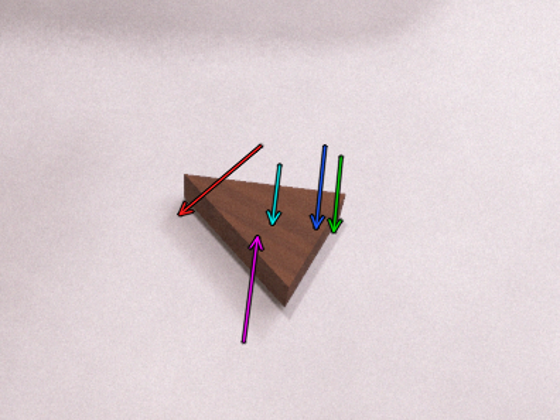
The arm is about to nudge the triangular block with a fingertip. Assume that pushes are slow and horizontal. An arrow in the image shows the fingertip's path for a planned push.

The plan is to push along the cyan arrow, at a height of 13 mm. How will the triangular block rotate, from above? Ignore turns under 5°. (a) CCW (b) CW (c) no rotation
c
